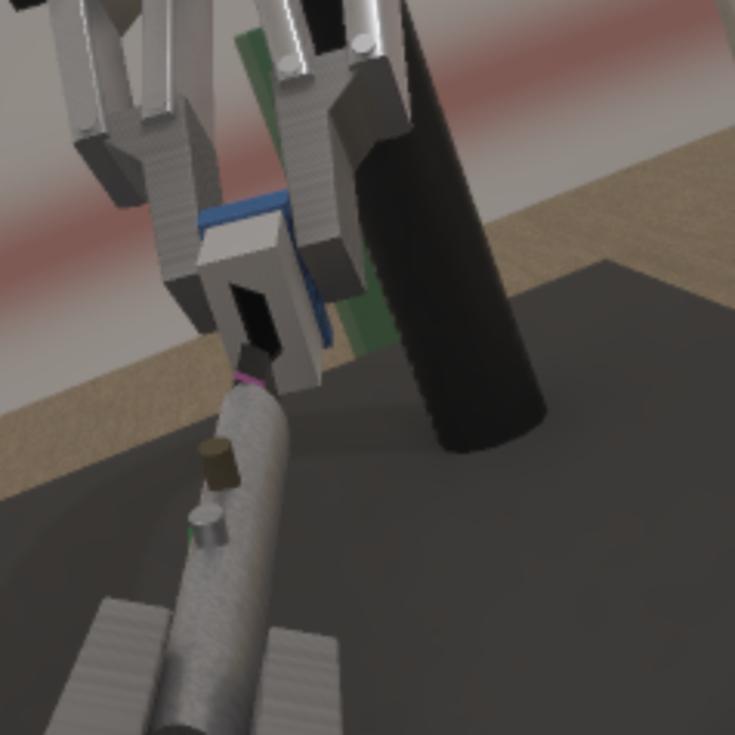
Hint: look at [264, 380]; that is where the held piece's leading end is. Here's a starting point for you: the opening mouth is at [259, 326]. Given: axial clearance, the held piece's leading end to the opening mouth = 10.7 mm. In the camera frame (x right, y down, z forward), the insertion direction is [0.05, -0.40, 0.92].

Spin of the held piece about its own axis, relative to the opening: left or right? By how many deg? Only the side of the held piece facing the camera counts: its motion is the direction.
Right, 5°
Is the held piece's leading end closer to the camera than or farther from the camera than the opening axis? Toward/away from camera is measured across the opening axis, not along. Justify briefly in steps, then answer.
Tip at [264, 380], opening at [259, 326]
Gap along the axis ≈ 10.7 mm
Pushed straight in, it lands at [268, 351]
Its miss has a component of 23.3 px farther from the camera
Scale that way ≈ 4.94 px/mm
Offset = 23.3 / 4.94 = 4.7 mm
So: Farther
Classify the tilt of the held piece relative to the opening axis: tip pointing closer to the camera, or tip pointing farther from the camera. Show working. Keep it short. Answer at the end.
If it were straight, the held piece would be seen about 29° from end-on
It's seen about 31° from end-on
Its tail end leans 31 - 29 = 2° farther from the camera, so its tip points closer to the camera
So: Closer
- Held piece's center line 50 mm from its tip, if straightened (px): [239, 552]
